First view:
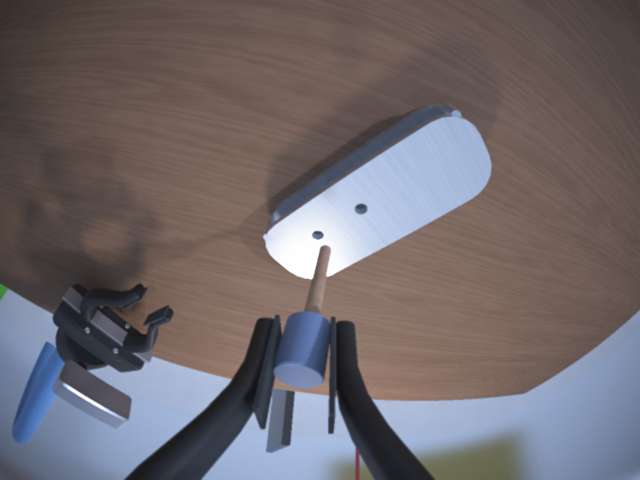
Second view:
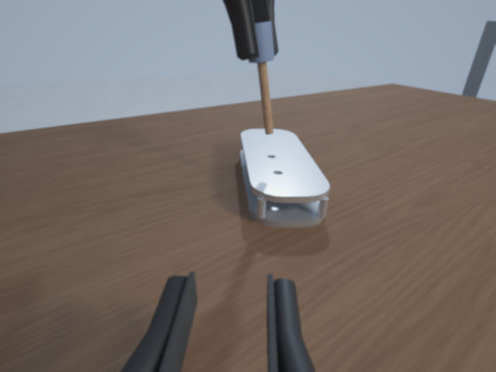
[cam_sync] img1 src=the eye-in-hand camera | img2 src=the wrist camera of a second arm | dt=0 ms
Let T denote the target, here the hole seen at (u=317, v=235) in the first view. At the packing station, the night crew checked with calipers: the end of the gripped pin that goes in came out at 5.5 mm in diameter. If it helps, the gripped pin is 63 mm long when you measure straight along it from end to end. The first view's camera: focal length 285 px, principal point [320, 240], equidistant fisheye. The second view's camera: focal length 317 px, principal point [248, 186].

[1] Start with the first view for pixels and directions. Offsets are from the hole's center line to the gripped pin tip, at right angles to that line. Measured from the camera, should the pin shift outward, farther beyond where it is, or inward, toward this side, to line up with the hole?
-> Outward
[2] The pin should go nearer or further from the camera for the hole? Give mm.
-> Further, 11.2 mm.
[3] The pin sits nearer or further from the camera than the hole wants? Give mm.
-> Nearer, 11.2 mm.
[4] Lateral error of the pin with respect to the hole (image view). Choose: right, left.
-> Right
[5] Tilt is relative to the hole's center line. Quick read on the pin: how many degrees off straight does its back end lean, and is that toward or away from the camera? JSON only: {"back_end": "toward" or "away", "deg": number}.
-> {"back_end": "toward", "deg": 8}
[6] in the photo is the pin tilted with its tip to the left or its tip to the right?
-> right
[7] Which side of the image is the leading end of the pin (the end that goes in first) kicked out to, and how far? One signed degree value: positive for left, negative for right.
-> -6°
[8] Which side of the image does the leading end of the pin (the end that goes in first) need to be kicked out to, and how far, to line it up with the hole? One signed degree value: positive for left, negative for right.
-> 6°
